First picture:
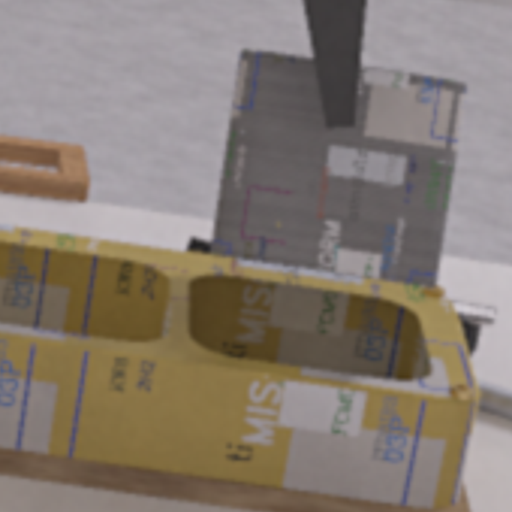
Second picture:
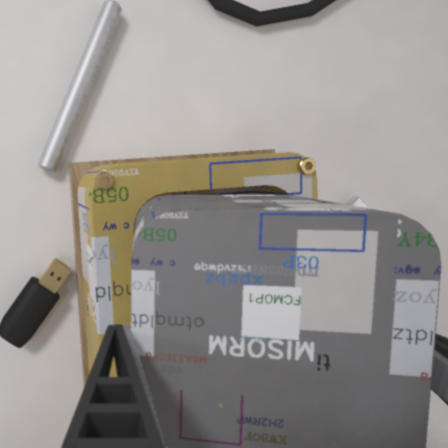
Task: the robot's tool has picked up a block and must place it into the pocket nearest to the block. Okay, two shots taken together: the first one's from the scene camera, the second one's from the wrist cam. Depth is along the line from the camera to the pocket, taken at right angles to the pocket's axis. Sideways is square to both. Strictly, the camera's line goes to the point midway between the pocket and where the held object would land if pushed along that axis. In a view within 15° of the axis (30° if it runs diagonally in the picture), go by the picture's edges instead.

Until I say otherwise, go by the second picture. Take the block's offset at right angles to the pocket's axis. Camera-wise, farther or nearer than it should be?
Nearer
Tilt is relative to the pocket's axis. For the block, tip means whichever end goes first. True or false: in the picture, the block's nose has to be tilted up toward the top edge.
False
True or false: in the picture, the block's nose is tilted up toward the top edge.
True
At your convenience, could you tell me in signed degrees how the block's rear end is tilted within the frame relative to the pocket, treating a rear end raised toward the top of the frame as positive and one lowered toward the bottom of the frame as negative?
-8°
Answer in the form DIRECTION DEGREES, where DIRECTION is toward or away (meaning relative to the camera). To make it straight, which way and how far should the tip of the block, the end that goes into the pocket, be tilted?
toward 15
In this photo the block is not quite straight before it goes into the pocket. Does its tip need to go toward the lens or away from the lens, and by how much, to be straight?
Toward the lens, 15°
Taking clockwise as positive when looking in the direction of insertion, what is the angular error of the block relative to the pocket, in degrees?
3°
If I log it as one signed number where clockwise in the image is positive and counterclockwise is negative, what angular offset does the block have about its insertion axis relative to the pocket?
3°
